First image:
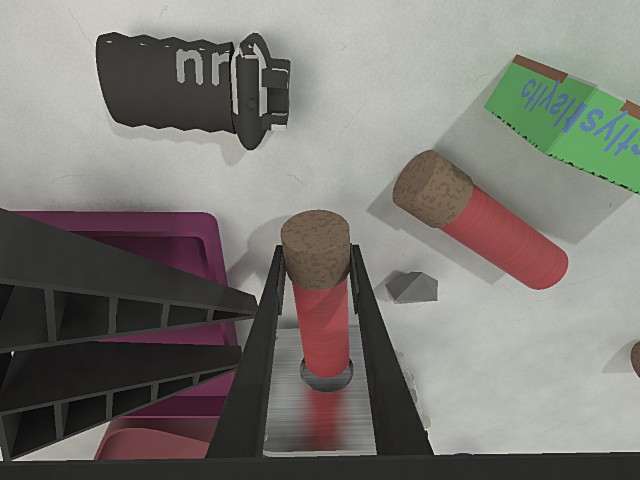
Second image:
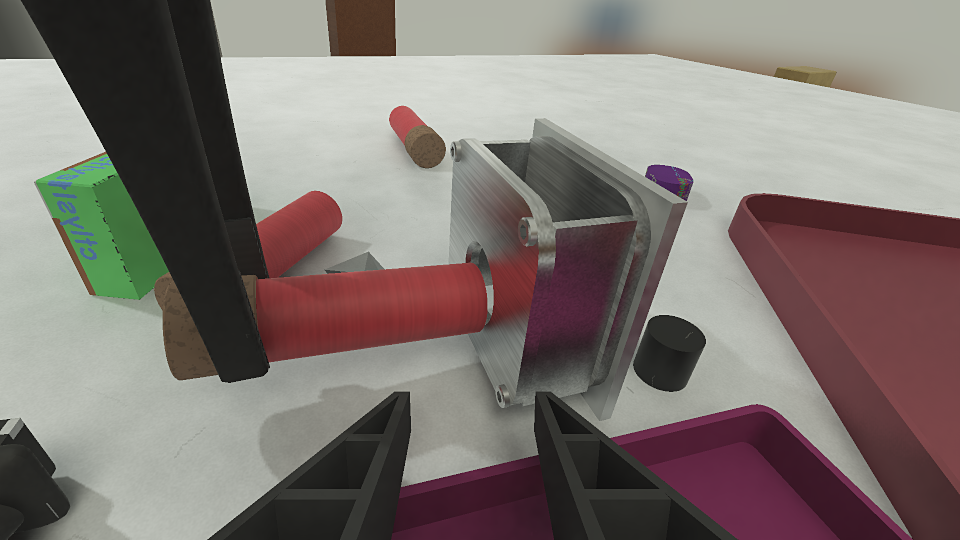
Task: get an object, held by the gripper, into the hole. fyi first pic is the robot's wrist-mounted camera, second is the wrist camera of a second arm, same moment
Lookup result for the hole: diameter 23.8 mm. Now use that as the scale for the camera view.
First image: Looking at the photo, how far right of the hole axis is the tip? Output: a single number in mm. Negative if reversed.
0.3
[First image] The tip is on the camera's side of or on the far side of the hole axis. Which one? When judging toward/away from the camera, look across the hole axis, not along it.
far side
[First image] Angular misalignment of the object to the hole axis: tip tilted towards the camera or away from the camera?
away
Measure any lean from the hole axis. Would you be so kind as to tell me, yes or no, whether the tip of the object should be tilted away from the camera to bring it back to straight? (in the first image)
No
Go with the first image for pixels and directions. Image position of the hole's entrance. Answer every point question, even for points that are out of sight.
(326, 368)
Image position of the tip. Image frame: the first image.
(327, 357)
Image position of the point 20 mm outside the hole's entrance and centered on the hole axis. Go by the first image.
(326, 341)
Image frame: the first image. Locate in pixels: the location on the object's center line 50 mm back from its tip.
(320, 289)
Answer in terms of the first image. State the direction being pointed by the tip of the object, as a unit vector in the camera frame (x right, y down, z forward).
[0.07, 0.77, 0.64]
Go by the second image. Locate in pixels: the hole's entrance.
(478, 282)
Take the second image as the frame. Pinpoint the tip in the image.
(473, 297)
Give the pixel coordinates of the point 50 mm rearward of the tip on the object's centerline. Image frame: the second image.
(309, 315)
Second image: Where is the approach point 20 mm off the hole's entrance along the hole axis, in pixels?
(416, 291)
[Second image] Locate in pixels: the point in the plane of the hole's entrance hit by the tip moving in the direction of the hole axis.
(476, 296)
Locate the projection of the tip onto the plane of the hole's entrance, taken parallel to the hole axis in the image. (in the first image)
(327, 358)
